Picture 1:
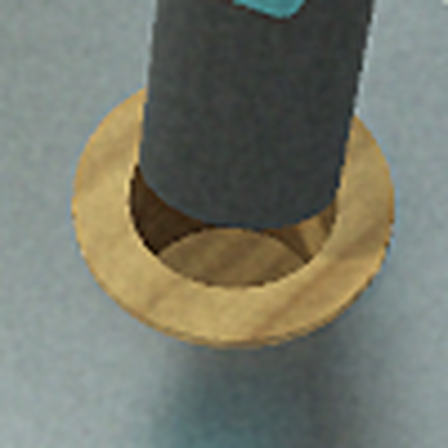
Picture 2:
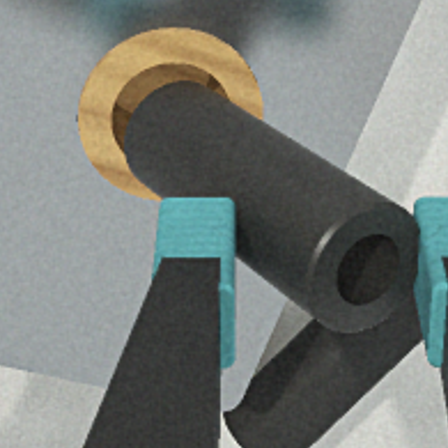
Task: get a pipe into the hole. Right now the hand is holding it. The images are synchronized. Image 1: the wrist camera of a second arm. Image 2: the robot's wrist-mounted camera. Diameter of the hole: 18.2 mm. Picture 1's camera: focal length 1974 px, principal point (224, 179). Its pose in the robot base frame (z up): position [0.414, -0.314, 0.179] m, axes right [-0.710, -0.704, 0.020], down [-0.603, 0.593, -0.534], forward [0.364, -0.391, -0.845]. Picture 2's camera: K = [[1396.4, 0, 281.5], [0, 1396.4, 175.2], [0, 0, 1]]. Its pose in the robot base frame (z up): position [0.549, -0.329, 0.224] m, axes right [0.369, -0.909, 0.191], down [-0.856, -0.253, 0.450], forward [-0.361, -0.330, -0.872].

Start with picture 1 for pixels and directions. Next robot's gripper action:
Tilt the pipe's rear end 4.7° to the left and 20.6° nearer to the camera, pivoting on its tip. Then slide it straight in.
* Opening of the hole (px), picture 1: (233, 196)
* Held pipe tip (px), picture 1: (240, 165)
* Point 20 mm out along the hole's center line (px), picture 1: (239, 61)
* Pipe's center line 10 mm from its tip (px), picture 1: (254, 67)
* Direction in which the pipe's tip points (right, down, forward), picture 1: [-0.12, 0.79, 0.60]
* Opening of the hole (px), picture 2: (171, 118)
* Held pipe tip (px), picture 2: (176, 136)
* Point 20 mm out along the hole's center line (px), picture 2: (189, 179)
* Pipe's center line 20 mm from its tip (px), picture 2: (245, 184)
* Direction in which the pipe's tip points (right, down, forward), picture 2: [-0.53, -0.35, 0.77]
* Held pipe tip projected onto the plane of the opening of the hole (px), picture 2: (172, 121)
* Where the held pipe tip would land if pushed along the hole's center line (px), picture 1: (238, 198)
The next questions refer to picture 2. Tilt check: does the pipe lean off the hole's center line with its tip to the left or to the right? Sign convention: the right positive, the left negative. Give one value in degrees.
-21.0
